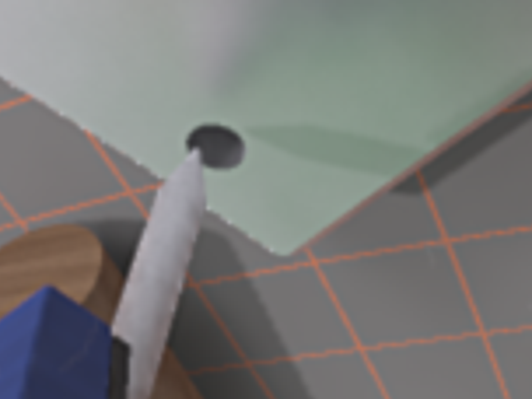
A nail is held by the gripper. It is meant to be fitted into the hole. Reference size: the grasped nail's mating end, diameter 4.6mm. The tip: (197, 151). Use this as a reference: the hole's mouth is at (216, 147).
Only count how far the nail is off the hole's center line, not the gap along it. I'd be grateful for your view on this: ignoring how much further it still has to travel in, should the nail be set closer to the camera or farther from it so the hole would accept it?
farther
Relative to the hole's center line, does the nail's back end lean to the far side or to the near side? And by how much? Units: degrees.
0°
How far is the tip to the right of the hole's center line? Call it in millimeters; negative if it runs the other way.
-1.7
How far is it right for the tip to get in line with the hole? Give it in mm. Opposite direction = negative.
1.7
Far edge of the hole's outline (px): (209, 168)
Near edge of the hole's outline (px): (223, 125)
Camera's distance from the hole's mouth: 10.7 cm
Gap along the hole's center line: 4.5 mm
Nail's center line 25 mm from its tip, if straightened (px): (135, 344)
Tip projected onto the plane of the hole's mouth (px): (206, 123)
